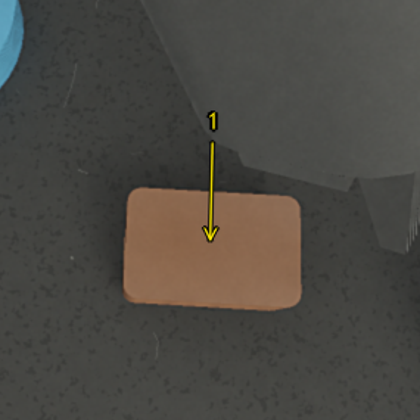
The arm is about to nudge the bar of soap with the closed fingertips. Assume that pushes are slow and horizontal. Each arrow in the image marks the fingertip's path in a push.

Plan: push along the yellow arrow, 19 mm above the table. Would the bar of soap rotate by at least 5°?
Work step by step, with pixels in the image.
The push goes from (212, 142) to (210, 239).
In the image, it goes mostly down.
The center of mass is at (207, 251). Projected to the push's height, it's at (210, 248).
The push's line passes through the center of mass.
Pushing down, through the center of mass, slides it with almost no turn.
Answer: No.
